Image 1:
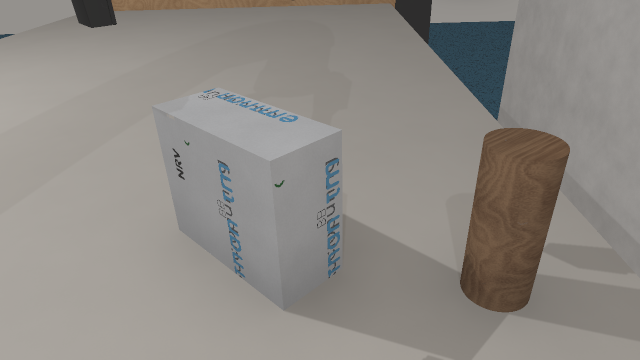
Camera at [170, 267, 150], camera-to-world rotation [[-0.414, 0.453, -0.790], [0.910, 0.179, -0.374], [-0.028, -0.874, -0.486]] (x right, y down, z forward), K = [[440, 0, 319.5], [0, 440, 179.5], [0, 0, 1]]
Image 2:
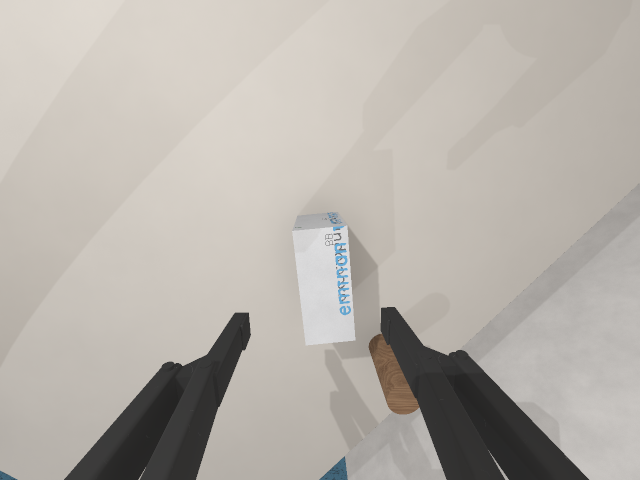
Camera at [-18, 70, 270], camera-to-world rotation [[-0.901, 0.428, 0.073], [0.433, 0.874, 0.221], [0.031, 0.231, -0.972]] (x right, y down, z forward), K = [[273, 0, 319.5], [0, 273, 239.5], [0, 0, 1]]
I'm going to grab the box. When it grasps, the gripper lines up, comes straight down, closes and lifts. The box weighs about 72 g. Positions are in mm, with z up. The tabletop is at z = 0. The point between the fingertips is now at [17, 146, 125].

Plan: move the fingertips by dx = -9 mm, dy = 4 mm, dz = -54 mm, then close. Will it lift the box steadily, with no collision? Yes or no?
Yes

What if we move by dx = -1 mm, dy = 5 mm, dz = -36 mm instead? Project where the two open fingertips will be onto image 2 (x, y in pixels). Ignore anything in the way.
[265, 301] and [372, 298]

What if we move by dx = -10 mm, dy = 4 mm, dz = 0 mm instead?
[268, 321] and [398, 316]
